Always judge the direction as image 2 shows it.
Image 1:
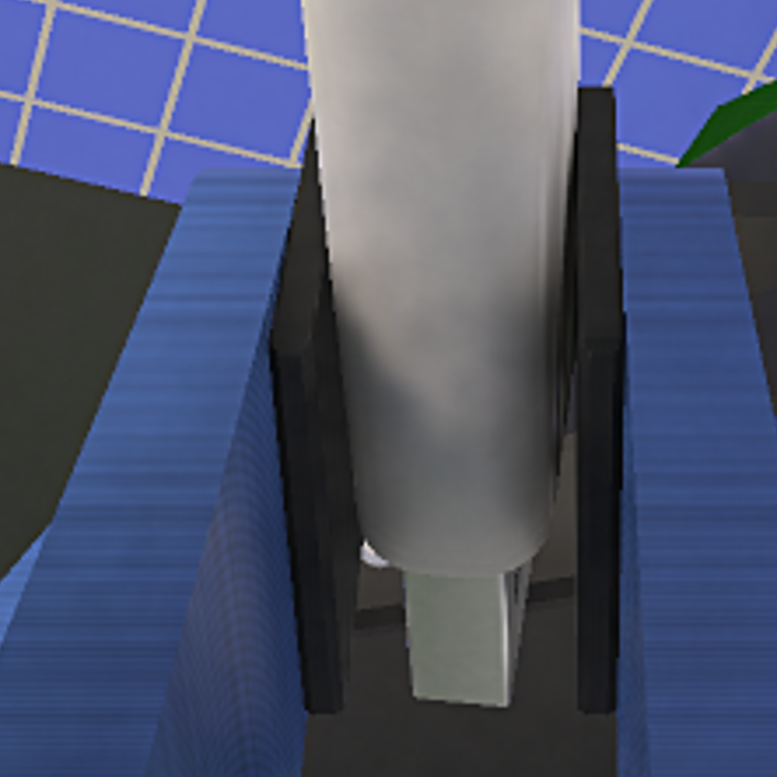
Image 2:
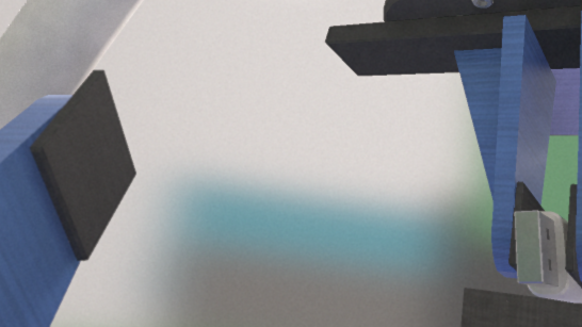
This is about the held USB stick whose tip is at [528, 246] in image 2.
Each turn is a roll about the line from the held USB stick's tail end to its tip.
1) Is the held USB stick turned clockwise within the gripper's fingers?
No
